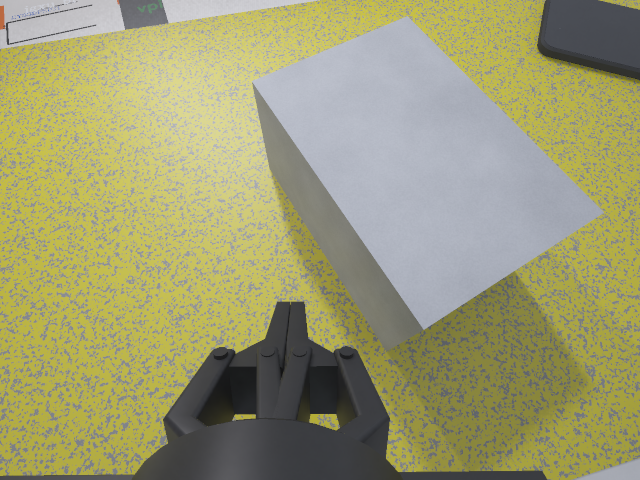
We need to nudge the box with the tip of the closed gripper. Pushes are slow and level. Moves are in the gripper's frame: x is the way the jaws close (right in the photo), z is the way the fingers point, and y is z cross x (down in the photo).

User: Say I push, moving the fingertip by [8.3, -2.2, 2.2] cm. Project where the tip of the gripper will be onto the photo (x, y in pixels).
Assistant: [475, 253]

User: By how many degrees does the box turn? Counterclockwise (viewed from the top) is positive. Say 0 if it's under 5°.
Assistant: 33

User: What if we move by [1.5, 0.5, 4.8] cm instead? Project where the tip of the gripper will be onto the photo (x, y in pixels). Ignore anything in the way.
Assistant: [324, 278]

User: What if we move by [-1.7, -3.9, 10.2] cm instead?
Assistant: [273, 176]

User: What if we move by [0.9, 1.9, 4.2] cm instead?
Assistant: [312, 306]

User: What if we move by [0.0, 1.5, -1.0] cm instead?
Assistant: [290, 366]
